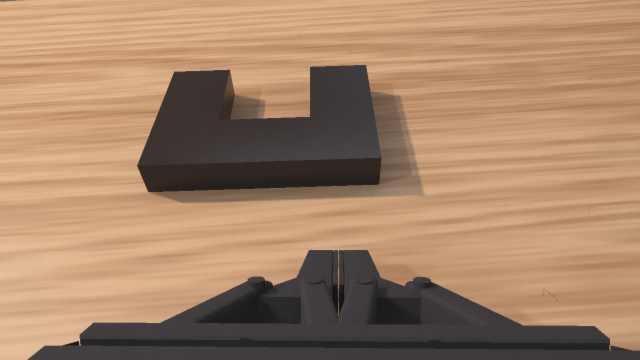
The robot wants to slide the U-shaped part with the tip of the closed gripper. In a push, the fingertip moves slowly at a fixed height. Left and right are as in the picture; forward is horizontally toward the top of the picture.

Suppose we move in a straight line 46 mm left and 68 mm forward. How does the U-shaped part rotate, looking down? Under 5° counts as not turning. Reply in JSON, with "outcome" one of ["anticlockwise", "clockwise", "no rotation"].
{"outcome": "clockwise"}

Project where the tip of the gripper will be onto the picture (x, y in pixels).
(230, 139)

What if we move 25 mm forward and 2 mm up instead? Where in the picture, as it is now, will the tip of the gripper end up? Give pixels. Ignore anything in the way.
(336, 204)
